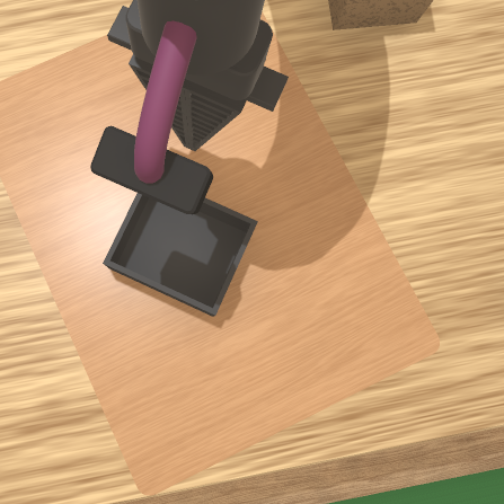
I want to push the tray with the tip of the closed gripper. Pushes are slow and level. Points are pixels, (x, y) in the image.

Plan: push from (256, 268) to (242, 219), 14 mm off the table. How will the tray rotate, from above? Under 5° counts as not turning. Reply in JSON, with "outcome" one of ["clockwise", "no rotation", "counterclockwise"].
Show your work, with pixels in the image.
In the image, it goes mostly up.
The center of mass is at (181, 247).
The push's line passes right of the center of mass.
Pushing up, right of the center of mass, turns it counterclockwise.
Answer: {"outcome": "counterclockwise"}
